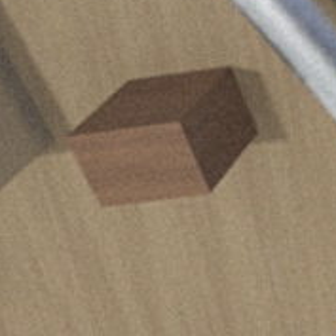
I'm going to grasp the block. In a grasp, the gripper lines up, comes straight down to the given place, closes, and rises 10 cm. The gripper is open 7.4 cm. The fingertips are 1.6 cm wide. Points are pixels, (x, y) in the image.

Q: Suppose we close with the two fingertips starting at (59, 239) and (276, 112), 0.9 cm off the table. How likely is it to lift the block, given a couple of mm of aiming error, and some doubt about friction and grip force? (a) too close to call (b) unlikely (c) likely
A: a
